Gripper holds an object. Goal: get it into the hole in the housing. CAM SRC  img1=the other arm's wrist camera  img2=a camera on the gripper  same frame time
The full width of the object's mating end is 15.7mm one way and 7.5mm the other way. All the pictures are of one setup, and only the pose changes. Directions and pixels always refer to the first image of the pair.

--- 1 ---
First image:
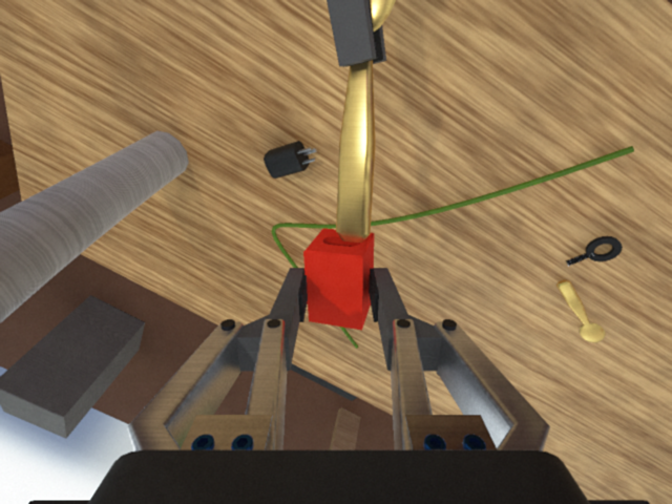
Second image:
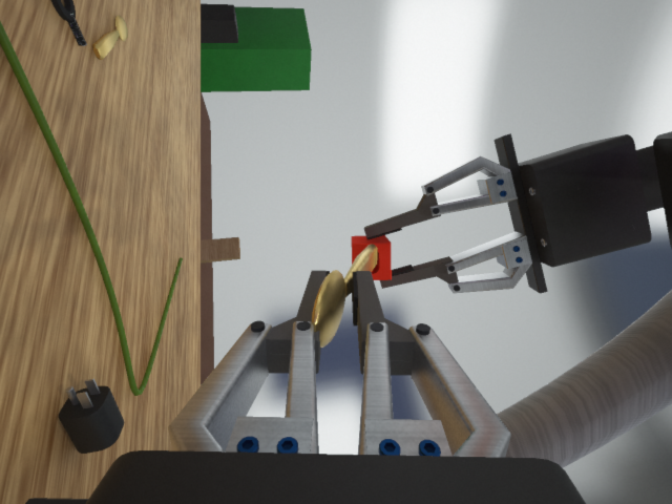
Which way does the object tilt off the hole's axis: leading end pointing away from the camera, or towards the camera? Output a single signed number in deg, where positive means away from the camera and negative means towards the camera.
-13
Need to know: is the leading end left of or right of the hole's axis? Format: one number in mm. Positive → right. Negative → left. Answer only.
+5.0
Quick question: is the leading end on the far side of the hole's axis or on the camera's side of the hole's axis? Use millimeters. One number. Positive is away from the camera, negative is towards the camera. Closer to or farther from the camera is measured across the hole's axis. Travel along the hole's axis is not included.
-1.4
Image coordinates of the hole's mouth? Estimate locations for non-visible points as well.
[341, 241]
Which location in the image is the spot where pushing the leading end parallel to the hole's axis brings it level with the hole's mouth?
[352, 242]

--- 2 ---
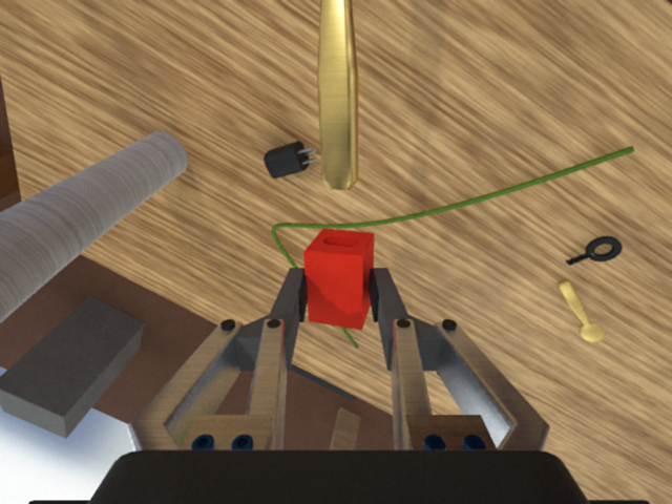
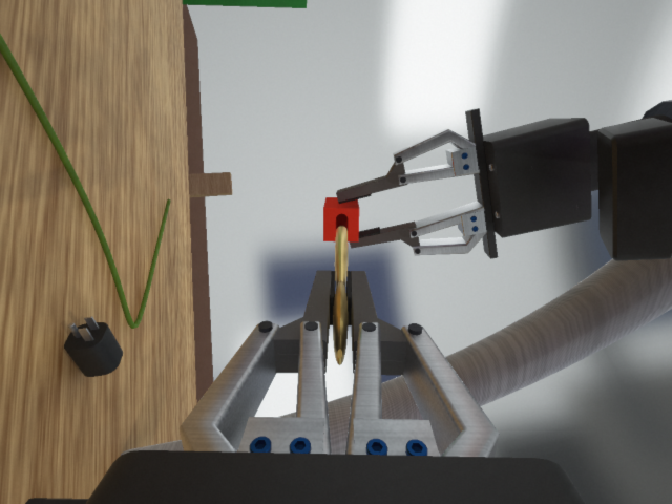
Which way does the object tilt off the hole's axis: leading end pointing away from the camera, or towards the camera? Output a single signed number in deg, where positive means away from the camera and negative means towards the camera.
0
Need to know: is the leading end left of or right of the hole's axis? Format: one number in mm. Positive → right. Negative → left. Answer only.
0.0
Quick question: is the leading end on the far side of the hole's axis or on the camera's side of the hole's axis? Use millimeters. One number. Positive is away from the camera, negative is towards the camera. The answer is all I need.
0.0
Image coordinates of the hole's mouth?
[341, 241]
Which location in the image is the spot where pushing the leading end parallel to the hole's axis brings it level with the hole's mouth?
[341, 241]

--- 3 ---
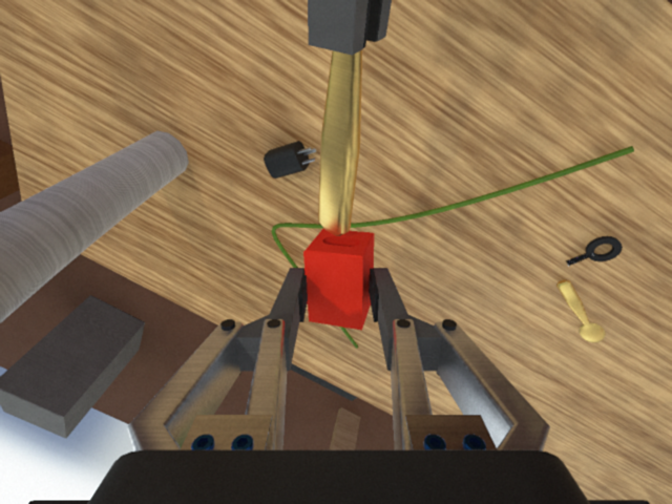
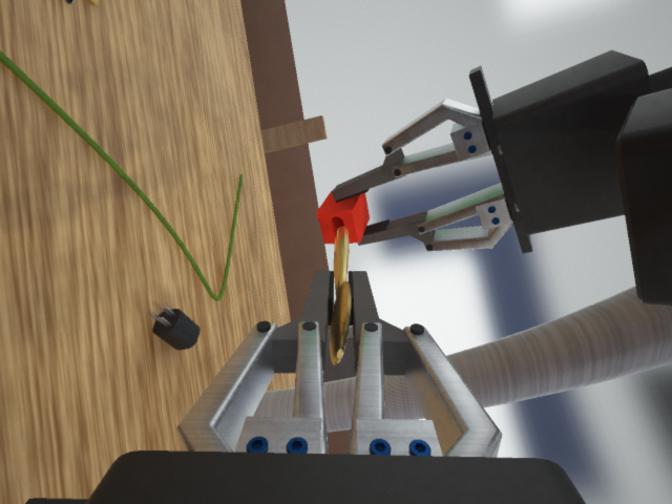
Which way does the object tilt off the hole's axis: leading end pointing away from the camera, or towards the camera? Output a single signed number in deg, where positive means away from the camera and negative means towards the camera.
+19
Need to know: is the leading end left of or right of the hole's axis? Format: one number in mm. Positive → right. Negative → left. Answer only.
-3.4
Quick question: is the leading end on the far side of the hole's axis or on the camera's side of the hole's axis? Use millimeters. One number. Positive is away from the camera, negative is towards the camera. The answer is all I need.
-2.9
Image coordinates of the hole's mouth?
[341, 241]
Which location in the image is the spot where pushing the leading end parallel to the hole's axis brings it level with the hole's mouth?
[333, 244]

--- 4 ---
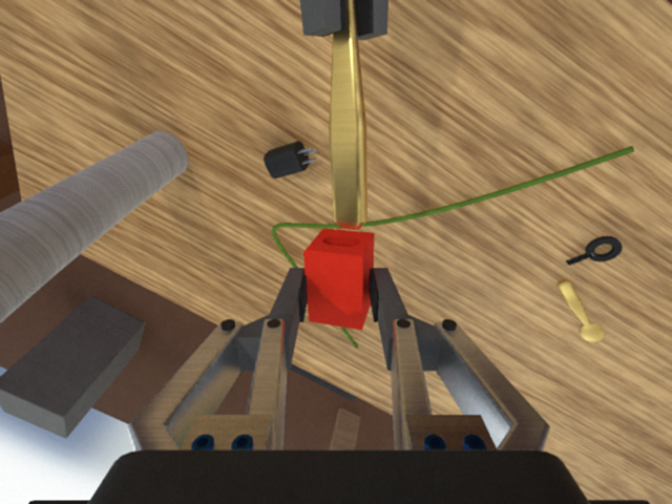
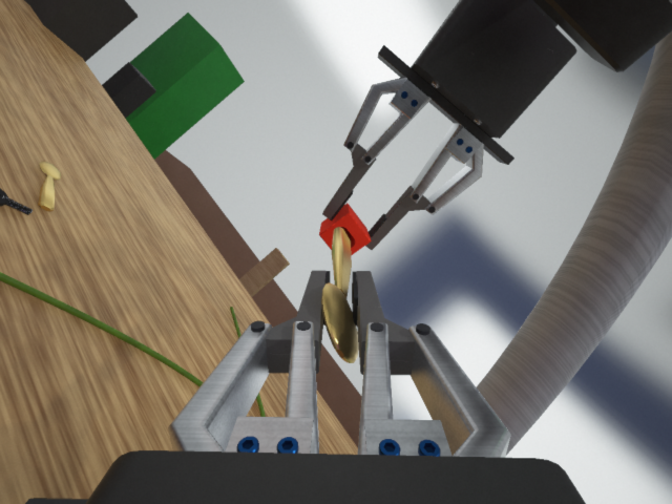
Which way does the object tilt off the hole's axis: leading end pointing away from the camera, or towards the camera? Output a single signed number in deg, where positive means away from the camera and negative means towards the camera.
-3
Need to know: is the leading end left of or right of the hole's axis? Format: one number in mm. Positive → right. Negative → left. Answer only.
+4.1
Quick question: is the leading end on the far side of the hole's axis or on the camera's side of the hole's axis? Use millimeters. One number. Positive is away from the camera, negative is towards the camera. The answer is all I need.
-1.3
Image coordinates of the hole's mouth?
[341, 241]
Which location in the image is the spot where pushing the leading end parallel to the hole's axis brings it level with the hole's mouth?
[350, 242]
